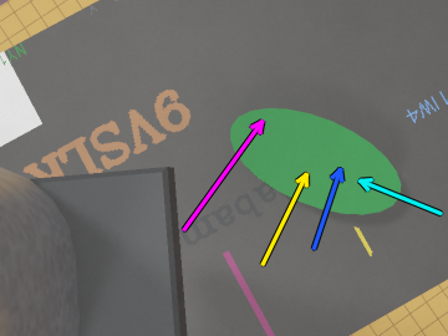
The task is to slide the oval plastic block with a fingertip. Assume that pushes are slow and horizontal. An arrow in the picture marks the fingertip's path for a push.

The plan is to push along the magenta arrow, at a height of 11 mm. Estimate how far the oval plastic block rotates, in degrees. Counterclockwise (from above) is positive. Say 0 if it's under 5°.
-32
